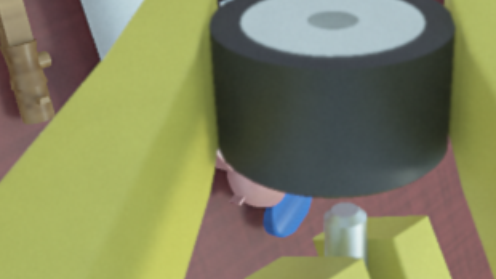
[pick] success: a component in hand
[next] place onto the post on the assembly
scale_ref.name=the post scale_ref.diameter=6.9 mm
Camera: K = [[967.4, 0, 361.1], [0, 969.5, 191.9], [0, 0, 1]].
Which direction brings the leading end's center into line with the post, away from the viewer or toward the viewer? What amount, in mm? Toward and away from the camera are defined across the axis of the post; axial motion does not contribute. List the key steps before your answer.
Leading end at (333, 142), post at (345, 209)
Gap along the axis ≈ 15.3 mm
Pushed straight on, it lands at (335, 229)
Its miss has a component of 19.3 px toward the viewer
Scale that way ≈ 3.39 px/mm
Offset = 19.3 / 3.39 = 5.7 mm
Final answer: away, 5.7 mm

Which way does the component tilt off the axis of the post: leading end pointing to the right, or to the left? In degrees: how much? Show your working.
Leading end at (333, 142)
10 mm back along its center line: (333, 79)
If it were straight, that would be at (331, 79)
The difference has a component of 1.5 px to the right
At about 7.03 px/mm, that's 1.5 / 7.03 = 0.2 mm
Its rear end leans asin(0.2 / 10) = 1° that way, so its leading end points to the left
Final answer: left, 1°
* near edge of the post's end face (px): (345, 217)
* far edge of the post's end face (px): (344, 202)
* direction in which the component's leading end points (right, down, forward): [-0.01, 0.86, 0.51]
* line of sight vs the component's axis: 62°
